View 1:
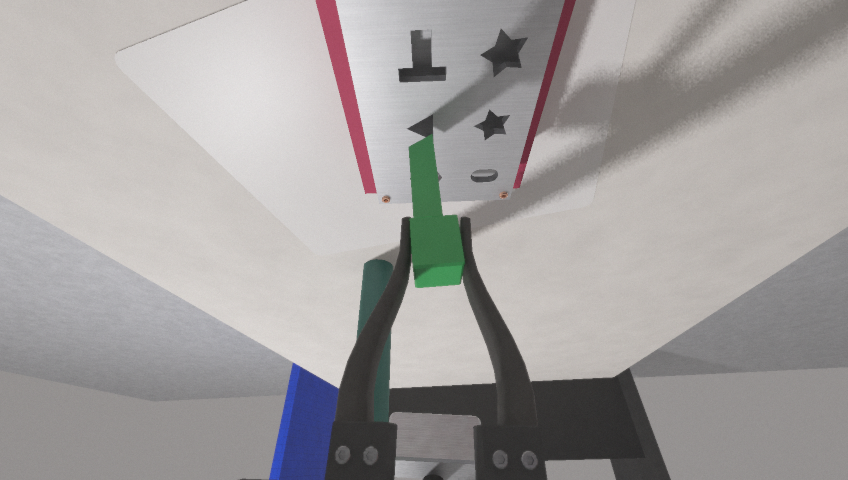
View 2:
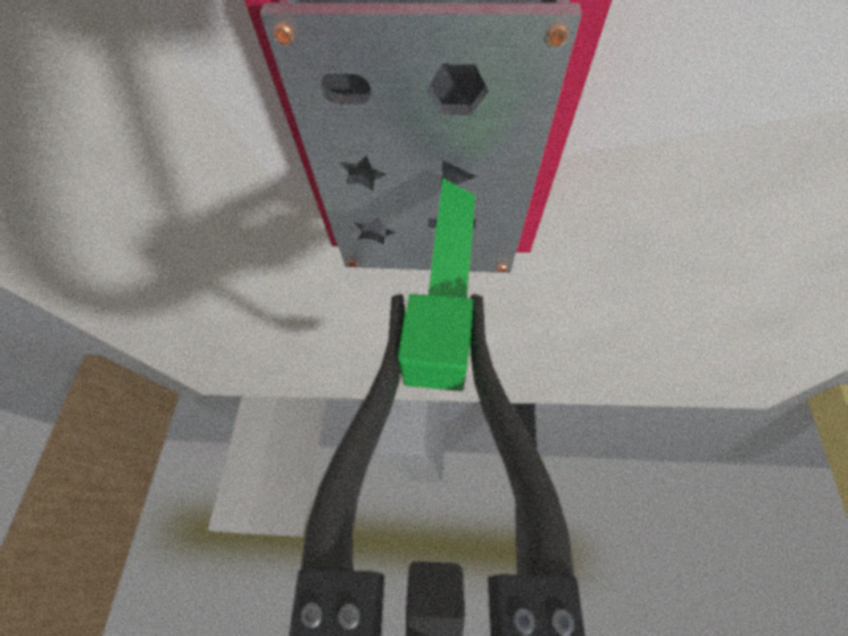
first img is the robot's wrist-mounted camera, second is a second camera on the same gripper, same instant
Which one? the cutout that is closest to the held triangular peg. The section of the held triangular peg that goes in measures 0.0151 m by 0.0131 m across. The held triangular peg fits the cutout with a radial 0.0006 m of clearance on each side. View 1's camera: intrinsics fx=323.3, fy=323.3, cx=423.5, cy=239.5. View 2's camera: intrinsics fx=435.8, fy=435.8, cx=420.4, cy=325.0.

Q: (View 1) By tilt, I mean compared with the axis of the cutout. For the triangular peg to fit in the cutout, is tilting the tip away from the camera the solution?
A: Yes

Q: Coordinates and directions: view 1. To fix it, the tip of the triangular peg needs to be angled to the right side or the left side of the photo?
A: It needs to be angled to the right side.

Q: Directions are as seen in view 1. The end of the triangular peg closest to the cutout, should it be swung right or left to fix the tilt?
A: It should be swung right.

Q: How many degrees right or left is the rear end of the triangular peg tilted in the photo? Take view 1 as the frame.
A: 3° right.

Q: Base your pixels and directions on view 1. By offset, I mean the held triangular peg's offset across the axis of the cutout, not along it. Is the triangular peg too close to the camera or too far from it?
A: Too far

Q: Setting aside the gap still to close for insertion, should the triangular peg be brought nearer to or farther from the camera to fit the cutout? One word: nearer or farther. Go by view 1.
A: nearer

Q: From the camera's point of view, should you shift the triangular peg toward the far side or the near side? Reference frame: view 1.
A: The near side
